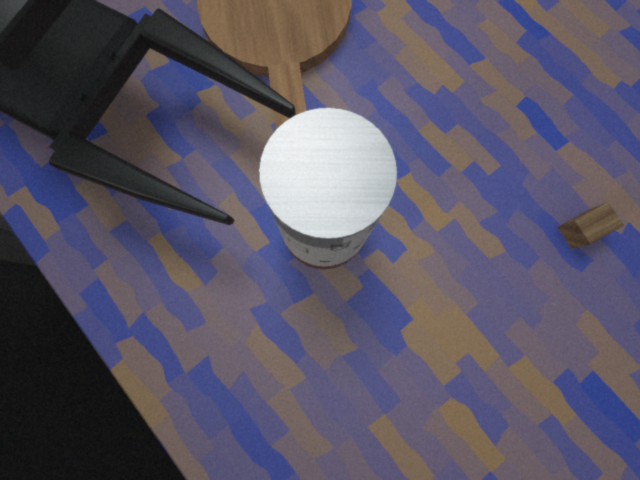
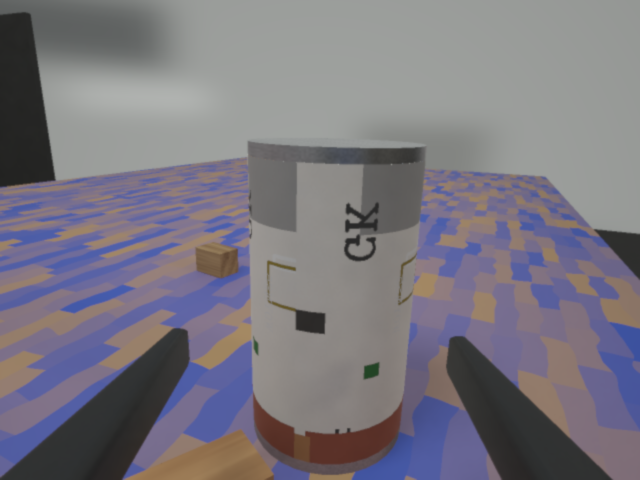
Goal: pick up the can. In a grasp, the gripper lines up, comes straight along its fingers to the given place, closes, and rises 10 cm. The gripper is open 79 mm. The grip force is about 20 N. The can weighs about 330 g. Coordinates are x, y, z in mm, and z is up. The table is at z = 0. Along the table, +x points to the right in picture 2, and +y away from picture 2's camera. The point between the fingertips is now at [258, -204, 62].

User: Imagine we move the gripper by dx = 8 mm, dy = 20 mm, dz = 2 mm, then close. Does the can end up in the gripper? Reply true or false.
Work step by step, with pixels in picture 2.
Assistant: Open fingertips: [227, 312] and [453, 318]
Their height above the table: 64 mm
Way in: clear.
The fingers overlap it by 5 mm from their tips.
They meet a corner or a slope.
That's too steep for friction to hold.
Answer: false

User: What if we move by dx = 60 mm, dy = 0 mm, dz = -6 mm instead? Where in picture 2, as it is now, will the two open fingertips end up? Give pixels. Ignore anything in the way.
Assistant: [384, 367] and [639, 375]

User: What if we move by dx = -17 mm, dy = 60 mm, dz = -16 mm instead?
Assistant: [193, 307] and [366, 312]

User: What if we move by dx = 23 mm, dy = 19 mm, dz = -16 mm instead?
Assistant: [271, 360] and [490, 366]

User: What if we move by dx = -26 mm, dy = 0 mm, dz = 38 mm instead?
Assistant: [86, 222] and [368, 230]
